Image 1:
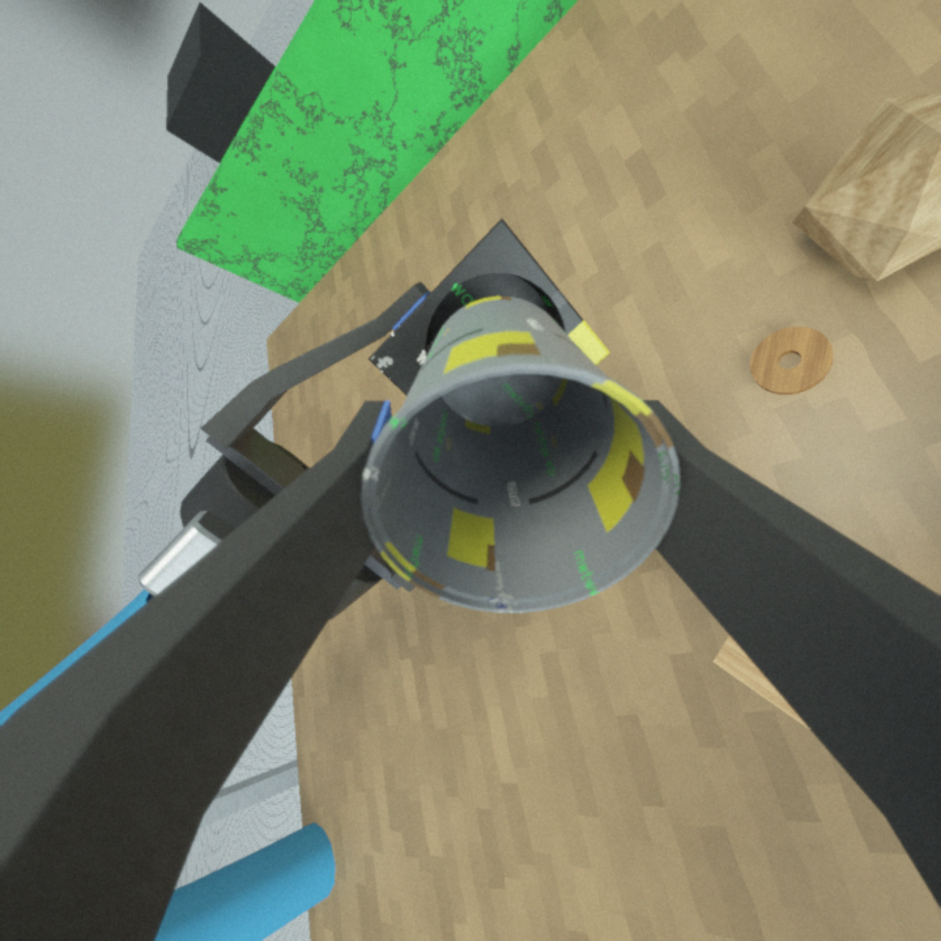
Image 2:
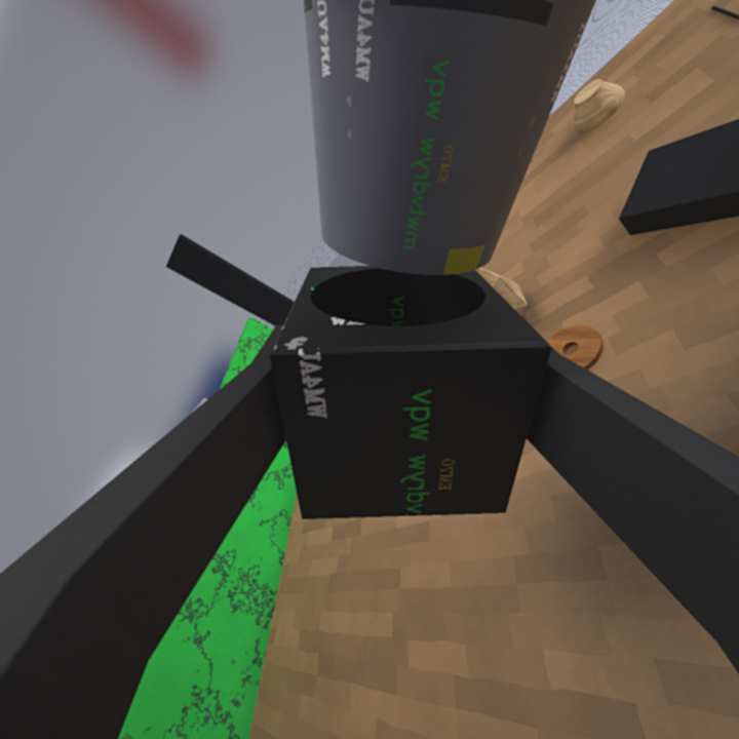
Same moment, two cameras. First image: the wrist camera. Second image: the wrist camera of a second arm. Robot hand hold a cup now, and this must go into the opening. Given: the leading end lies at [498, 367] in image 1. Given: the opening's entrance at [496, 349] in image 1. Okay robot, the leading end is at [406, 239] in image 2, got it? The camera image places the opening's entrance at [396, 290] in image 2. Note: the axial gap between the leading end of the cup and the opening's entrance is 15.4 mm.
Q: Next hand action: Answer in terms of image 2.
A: Tilt the cup's rear end 7 degrees to the left and 7 degrees away from the viewer, pivoting on its leading end. Move the cup 2.6 mm to the left and 2.1 mm away from the viewer. Then guide it straight in.
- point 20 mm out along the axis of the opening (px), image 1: [500, 360]
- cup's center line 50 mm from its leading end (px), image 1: [509, 443]
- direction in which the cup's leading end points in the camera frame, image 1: [0.00, -0.56, 0.83]
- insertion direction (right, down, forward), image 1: [-0.01, -0.41, 0.91]
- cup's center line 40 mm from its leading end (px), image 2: [437, 42]
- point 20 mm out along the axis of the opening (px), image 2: [397, 220]
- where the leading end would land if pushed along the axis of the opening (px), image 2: [405, 292]
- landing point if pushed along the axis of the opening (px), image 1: [495, 358]
